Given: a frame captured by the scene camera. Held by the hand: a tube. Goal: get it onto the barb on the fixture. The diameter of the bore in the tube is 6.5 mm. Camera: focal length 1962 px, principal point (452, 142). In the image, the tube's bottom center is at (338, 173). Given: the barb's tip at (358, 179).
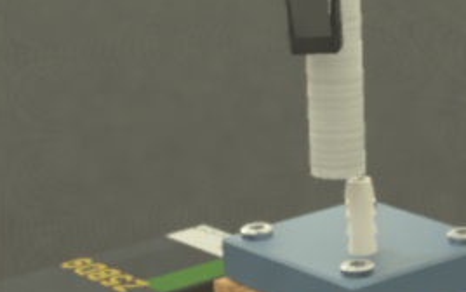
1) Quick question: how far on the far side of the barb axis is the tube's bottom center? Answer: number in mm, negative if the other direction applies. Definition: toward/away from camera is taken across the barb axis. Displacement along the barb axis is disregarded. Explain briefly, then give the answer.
Bottom at (338, 173), barb at (358, 179)
Gap along the axis ≈ 3.1 mm
Pushed straight on, it lands at (339, 188)
Its miss has a component of 7.5 px closer to the camera
Scale that way ≈ 1.38 px/mm
Offset = 7.5 / 1.38 = 5.4 mm
Answer: -5.4
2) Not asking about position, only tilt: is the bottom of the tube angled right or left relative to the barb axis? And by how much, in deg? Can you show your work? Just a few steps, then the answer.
Bottom at (338, 173)
20 mm back along its center line: (334, 74)
If it were straight, that would be at (332, 75)
The difference has a component of 2.9 px right
At about 5.1 px/mm, that's 2.9 / 5.1 = 0.6 mm
Its rear end leans asin(0.6 / 20) = 2° that way, so its bottom points left
Answer: left, 2°
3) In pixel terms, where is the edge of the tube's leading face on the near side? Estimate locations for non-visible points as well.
(338, 180)
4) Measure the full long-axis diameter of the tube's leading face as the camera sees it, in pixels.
54 px
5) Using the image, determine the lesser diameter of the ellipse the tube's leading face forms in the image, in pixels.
13 px
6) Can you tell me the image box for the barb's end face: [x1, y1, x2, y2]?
[346, 176, 370, 182]
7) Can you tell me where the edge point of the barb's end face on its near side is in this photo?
(358, 182)
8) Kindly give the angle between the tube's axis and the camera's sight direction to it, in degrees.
76°
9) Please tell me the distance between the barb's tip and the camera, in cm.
39.7 cm
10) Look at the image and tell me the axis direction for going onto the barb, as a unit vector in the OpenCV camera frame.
[0.05, 0.96, 0.26]
